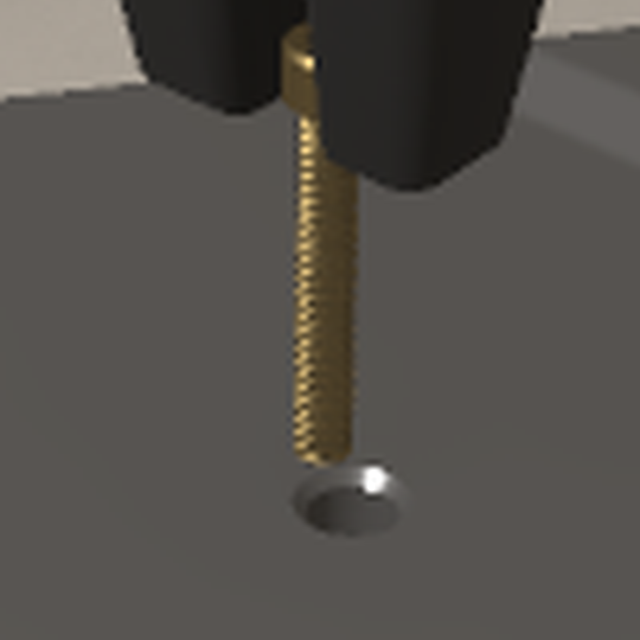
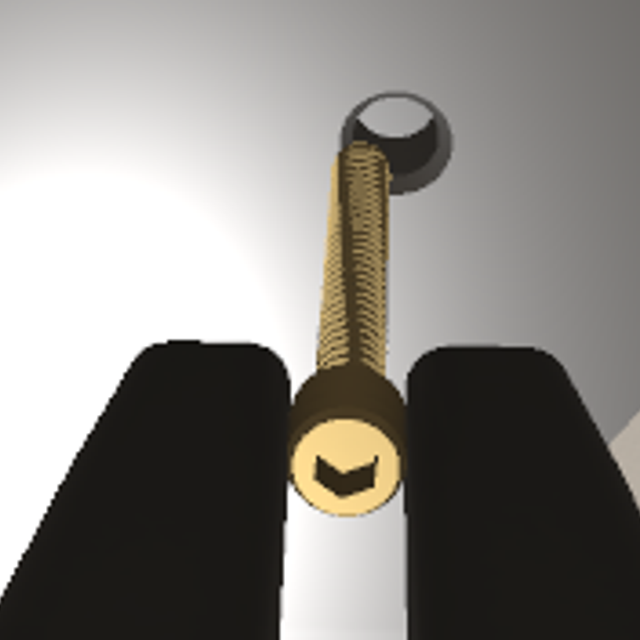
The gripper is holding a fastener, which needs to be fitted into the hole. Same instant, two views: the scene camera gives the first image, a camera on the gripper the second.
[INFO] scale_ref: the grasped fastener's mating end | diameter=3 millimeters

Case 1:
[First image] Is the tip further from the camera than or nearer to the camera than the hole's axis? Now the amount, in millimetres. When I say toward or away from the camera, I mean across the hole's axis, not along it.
further, 1.1 mm

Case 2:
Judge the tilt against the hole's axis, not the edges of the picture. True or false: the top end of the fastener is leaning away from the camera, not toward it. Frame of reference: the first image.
True

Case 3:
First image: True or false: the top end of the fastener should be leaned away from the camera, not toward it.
False

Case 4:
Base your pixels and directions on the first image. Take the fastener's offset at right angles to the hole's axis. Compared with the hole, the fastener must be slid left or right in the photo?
Right

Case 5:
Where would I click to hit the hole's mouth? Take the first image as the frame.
(352, 501)

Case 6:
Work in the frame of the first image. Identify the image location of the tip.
(322, 451)

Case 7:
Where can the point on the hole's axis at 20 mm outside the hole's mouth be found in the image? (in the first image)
(356, 150)

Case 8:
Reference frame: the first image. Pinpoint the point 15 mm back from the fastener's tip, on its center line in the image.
(328, 180)

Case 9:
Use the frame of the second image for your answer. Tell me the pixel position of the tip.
(361, 168)

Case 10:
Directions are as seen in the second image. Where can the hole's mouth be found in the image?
(395, 143)

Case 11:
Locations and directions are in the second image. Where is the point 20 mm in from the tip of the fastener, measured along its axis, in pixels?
(348, 424)

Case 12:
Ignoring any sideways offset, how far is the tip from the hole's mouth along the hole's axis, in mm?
2.2 mm

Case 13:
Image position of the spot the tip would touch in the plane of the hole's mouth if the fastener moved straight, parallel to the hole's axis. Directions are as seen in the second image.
(361, 144)

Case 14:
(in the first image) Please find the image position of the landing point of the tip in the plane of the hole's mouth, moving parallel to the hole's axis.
(322, 488)
